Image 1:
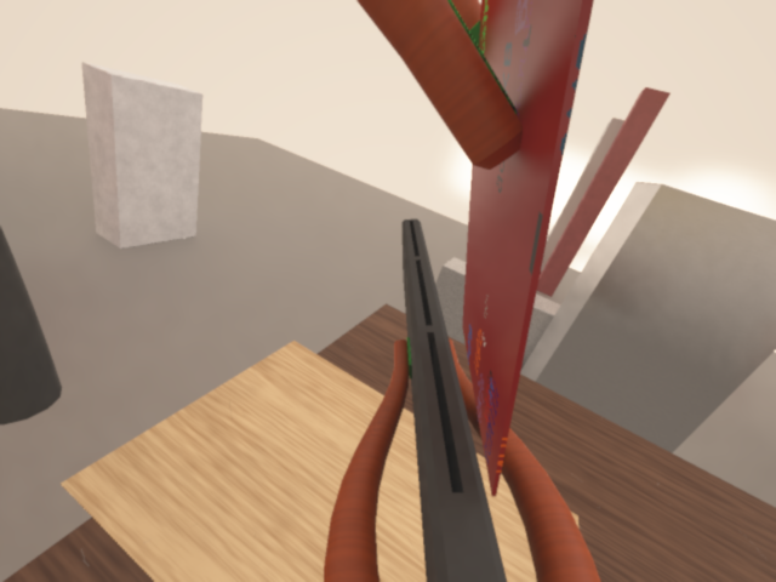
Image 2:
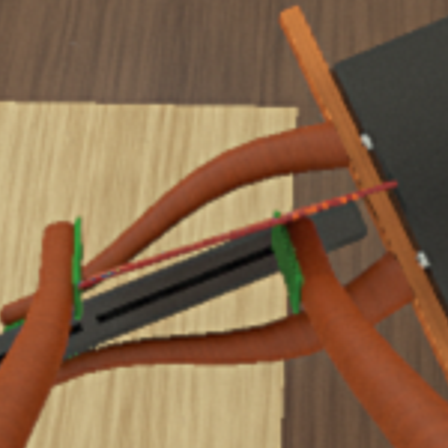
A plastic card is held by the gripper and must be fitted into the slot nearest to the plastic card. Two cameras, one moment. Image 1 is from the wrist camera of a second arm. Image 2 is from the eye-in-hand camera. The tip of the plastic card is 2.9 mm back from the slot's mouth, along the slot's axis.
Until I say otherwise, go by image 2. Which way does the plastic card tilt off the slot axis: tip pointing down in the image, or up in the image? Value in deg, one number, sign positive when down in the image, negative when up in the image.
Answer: 0
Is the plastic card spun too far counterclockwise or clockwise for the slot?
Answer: Clockwise
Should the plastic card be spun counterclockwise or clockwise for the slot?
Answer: Counterclockwise
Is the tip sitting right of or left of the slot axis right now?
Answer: Left
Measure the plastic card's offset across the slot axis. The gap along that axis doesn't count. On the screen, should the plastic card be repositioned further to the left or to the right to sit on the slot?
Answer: It should be repositioned further to the right.
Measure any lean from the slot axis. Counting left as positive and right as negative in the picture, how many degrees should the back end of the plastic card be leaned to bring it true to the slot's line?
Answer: 4°
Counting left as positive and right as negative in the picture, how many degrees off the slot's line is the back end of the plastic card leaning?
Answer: -4°
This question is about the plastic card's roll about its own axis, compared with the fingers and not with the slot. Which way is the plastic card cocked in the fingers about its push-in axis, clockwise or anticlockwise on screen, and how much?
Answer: anticlockwise, 16°
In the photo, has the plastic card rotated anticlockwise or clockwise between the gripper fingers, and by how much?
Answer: It has rotated 16° anticlockwise between the fingers.
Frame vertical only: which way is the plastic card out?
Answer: Toward the top
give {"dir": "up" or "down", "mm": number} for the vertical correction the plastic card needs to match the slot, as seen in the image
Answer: {"dir": "down", "mm": 9.1}
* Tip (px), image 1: (475, 391)
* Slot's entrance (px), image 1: (440, 392)
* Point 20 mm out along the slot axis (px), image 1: (443, 335)
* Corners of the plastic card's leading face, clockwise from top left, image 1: (462, 329), (465, 329), (494, 490), (490, 489)
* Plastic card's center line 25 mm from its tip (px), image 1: (482, 317)
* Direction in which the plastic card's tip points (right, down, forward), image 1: [0.07, 0.83, 0.55]
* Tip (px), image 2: (191, 245)
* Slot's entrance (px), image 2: (195, 280)
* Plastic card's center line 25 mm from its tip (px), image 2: (201, 242)
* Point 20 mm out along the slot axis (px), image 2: (197, 281)
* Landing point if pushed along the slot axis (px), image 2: (191, 245)
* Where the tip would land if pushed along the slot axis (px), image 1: (474, 399)
